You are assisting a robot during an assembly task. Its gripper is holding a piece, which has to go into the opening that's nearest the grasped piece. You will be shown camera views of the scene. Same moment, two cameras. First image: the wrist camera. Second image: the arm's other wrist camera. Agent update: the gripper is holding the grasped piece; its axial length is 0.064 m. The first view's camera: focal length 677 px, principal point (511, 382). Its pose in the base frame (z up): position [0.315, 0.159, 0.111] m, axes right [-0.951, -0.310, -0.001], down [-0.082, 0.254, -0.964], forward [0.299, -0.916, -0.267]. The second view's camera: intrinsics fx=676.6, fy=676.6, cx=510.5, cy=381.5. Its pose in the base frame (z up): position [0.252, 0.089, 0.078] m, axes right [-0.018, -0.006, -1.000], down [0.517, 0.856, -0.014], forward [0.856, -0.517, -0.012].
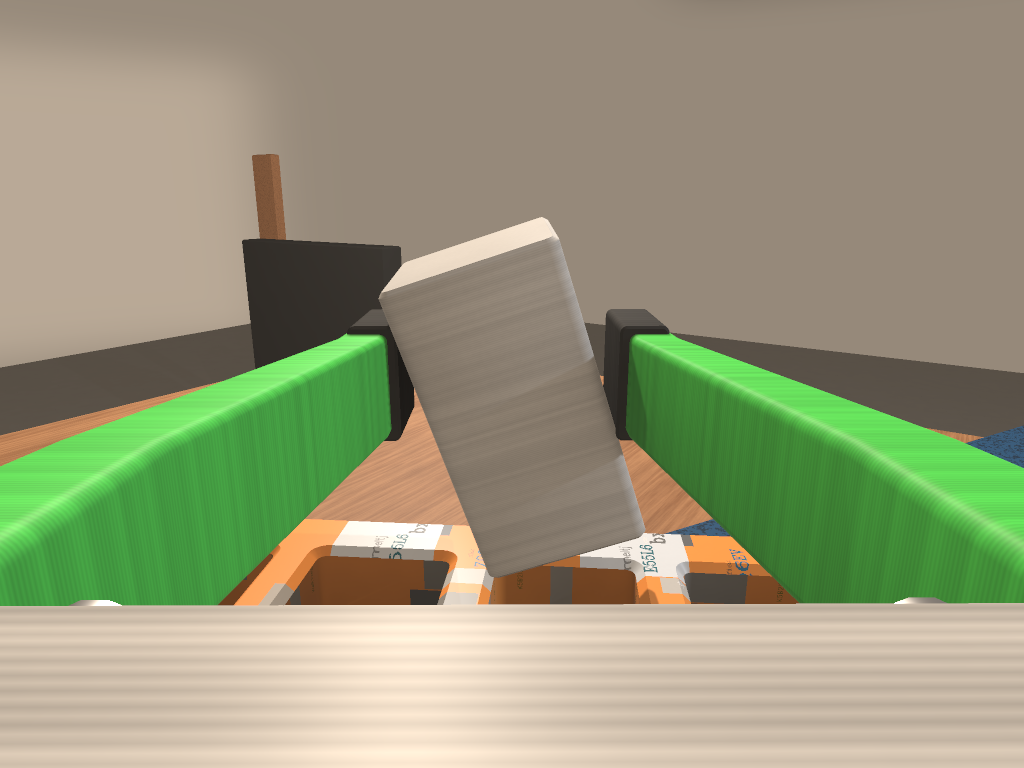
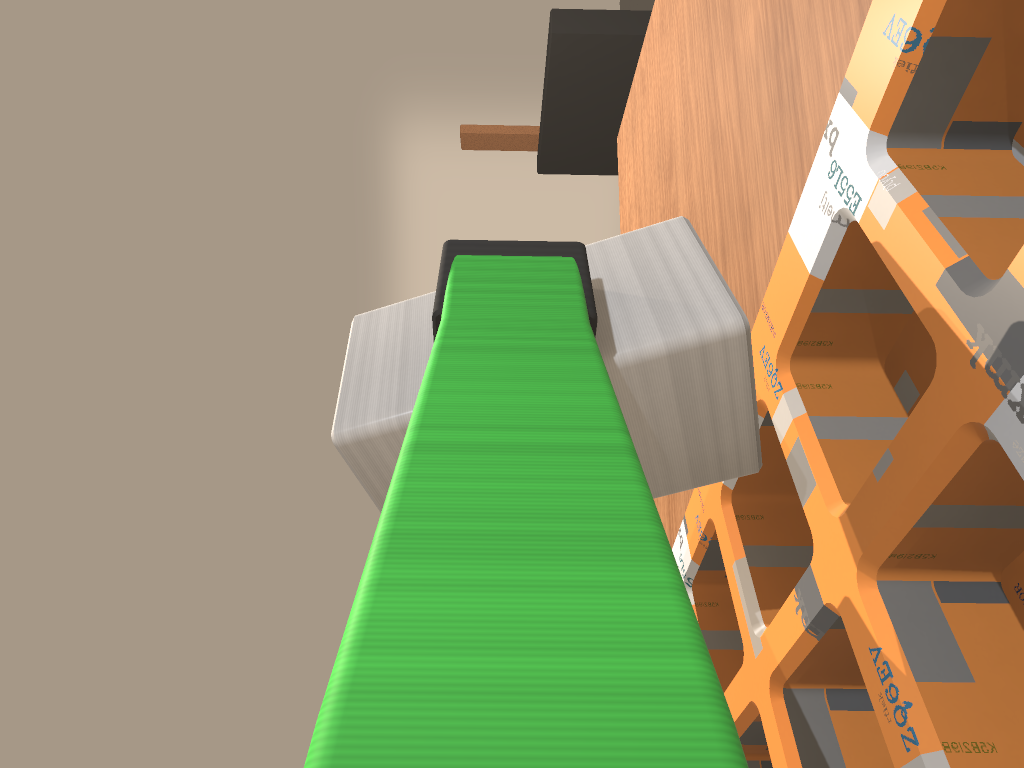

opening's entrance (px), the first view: (564, 599)
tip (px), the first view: (561, 517)
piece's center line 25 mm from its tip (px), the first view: (528, 421)
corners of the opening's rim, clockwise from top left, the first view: (496, 556), (635, 562), (650, 653), (478, 643)
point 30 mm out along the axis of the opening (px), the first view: (567, 476)
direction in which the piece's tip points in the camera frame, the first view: [0.31, 0.89, 0.33]
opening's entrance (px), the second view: (837, 363)
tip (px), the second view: (724, 340)
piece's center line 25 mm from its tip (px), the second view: (583, 379)
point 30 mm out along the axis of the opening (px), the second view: (656, 360)
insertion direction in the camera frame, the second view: [1.00, 0.01, 0.01]
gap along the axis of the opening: 17.2 mm
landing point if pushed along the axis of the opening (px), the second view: (823, 342)
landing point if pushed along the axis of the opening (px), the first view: (559, 583)
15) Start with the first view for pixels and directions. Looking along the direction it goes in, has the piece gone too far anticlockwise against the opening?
Yes
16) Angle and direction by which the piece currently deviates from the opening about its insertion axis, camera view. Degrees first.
5.3° counterclockwise
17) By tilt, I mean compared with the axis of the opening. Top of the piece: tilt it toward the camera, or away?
Away
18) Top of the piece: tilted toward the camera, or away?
Toward
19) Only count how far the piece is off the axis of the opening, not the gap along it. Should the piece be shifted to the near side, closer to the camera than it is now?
Yes
